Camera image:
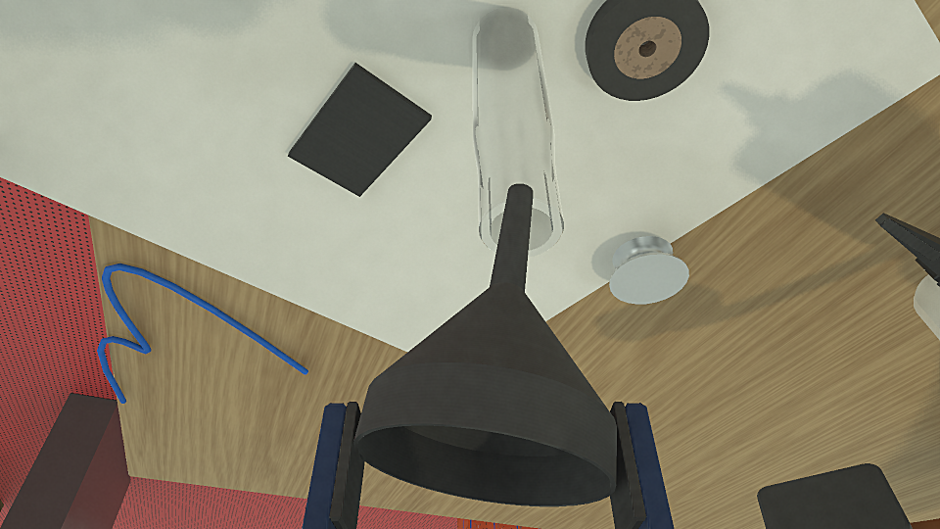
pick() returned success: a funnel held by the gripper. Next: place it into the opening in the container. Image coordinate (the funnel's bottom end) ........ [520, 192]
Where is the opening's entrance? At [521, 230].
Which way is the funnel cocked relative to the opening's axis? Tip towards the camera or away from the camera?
Towards
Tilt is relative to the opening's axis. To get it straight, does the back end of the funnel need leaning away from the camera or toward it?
Toward the camera
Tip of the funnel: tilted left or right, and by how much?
Right by 10°
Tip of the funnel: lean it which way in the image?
Left
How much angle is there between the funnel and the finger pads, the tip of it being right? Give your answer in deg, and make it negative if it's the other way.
9
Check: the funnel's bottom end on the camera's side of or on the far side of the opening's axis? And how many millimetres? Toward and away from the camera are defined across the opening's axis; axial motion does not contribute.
21 mm to the camera's side
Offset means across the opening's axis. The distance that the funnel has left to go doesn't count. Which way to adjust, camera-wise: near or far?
Far.
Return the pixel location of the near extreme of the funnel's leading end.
[519, 183]
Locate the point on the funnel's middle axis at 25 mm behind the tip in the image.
[508, 276]
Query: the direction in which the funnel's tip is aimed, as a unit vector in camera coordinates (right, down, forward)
[0.15, -0.81, 0.56]
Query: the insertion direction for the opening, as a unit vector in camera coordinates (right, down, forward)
[0.00, -0.75, 0.66]
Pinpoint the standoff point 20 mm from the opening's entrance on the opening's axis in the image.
[526, 285]
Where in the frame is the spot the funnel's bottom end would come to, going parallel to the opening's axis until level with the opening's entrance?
[518, 172]
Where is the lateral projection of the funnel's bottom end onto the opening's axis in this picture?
[523, 250]
